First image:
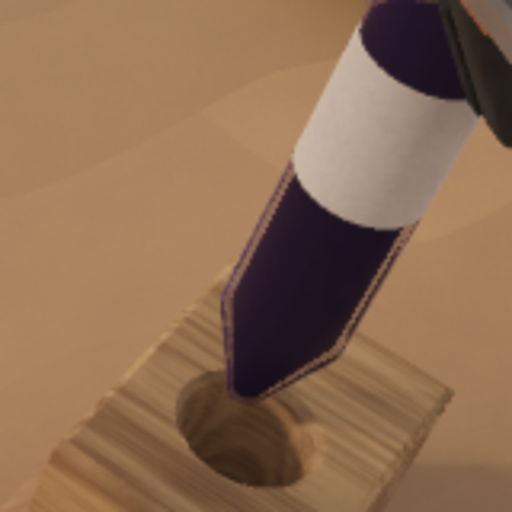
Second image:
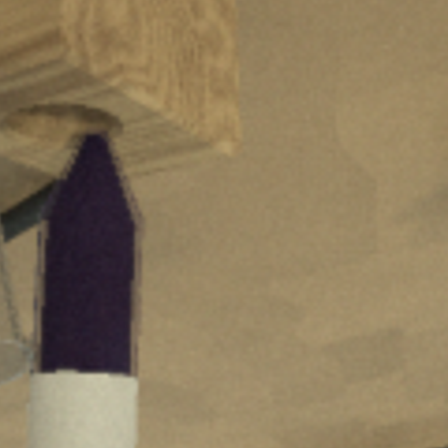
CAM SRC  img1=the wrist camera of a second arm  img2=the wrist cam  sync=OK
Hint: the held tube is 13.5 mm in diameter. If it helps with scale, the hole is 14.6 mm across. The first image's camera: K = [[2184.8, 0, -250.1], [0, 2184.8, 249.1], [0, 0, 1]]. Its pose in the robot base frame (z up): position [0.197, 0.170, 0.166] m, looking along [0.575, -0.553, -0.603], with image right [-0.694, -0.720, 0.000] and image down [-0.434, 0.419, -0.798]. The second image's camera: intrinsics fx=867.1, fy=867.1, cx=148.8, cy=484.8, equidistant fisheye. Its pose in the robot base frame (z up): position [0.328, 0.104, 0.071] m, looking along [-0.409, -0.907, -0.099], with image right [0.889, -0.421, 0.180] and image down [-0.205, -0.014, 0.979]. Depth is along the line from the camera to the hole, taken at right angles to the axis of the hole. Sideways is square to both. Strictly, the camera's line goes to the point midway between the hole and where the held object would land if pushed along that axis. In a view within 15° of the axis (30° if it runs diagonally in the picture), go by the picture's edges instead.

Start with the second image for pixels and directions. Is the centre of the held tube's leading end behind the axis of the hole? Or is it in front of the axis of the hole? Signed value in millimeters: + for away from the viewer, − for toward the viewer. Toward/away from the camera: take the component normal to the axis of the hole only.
1.0
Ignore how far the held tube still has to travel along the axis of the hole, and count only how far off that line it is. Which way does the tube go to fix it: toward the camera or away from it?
Toward the camera, 1.0 mm.
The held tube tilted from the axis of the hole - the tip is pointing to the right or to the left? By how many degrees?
2° right
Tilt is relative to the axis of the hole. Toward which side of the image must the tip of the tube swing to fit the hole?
Left
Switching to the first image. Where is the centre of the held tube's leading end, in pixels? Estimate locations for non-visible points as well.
(243, 393)
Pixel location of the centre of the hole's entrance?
(250, 428)
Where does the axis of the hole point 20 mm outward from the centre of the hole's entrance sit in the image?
(318, 297)
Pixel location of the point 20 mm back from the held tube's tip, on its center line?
(312, 267)
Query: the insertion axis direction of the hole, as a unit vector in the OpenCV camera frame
[-0.17, 0.70, 0.69]
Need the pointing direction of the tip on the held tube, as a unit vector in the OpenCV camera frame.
[-0.18, 0.67, 0.72]
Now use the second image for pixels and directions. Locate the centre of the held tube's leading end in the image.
(96, 132)
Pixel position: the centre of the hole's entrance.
(61, 128)
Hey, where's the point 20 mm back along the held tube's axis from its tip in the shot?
(88, 277)
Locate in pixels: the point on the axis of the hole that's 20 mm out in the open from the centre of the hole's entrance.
(57, 274)
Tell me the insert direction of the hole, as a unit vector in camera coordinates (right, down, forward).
[0.00, -1.00, -0.02]
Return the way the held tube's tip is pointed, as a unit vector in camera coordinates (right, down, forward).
[0.04, -1.00, -0.02]
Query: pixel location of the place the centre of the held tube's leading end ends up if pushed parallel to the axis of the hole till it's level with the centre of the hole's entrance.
(96, 131)
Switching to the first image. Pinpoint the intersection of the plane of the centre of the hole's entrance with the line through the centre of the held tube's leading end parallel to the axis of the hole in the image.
(242, 394)
